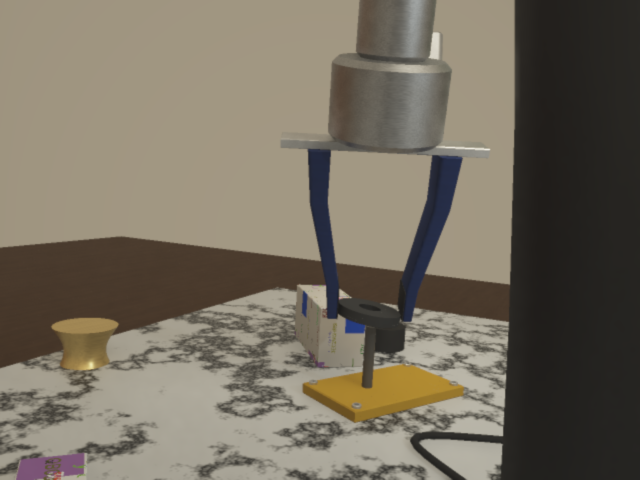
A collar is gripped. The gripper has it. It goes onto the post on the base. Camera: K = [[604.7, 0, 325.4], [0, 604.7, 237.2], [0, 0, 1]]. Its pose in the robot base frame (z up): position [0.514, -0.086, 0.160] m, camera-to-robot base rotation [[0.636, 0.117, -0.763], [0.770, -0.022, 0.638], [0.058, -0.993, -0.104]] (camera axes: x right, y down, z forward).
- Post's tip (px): (370, 326)
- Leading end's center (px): (367, 317)
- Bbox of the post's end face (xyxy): [365, 324, 376, 327]
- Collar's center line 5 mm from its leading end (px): (369, 310)
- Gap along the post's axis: 7.2 mm
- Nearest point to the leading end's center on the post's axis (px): (371, 316)
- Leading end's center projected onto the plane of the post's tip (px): (366, 327)
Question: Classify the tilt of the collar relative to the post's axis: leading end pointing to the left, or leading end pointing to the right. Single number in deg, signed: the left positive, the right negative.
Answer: 9
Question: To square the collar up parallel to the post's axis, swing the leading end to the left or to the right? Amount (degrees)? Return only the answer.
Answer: 9° right
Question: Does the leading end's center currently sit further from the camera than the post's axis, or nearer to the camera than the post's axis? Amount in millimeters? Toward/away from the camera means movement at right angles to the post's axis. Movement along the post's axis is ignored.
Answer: Hard to tell from this view: probably between 8.0 mm nearer and 5.0 mm further. A closer look or another angle would help.
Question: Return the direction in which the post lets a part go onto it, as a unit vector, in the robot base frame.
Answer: [0.00, 0.00, -1.00]
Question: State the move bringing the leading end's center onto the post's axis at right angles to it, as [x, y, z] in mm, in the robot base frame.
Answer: [-1.5, 5.4, 0.0]
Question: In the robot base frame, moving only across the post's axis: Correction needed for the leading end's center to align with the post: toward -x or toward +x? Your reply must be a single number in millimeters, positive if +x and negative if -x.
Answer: -1.5
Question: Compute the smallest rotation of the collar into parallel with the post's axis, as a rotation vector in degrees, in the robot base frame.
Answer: [5, -7, 0]
